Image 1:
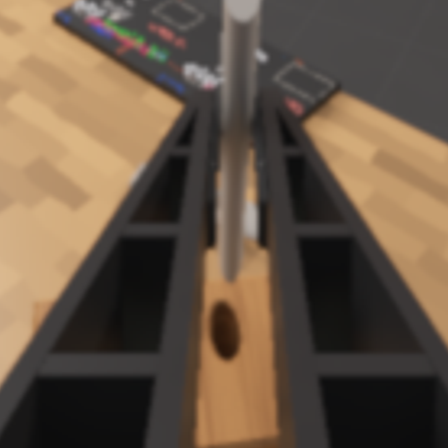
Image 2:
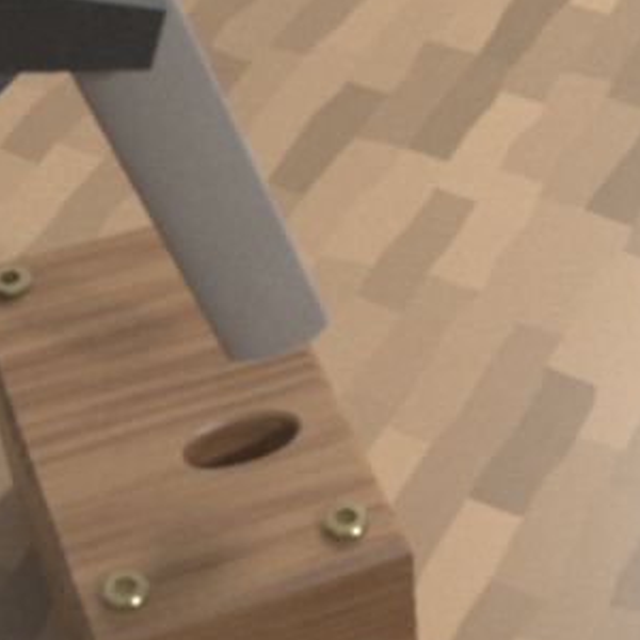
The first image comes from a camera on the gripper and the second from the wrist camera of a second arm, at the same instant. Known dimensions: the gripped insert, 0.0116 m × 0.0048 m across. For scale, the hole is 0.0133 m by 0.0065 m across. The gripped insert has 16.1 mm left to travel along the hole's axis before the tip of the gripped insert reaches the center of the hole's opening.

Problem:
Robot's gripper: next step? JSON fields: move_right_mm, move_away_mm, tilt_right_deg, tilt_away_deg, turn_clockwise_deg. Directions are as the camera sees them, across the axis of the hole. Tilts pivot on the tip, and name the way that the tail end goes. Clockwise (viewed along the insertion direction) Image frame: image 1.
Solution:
{"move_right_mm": -1.2, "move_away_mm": -5.3, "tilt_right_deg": -1, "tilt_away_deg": 14, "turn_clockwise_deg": -8}
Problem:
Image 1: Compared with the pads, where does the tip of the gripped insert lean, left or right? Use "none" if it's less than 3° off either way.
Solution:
none
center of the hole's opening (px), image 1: (224, 329)
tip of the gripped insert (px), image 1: (230, 254)
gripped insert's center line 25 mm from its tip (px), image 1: (233, 192)
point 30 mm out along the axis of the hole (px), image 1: (224, 228)
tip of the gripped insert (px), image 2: (277, 337)
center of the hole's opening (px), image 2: (239, 439)
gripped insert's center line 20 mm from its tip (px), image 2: (212, 211)
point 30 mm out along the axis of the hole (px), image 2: (211, 242)
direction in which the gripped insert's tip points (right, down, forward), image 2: [0.17, 0.60, 0.78]
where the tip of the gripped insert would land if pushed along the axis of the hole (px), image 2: (289, 437)
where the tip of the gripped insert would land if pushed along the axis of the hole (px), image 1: (230, 305)
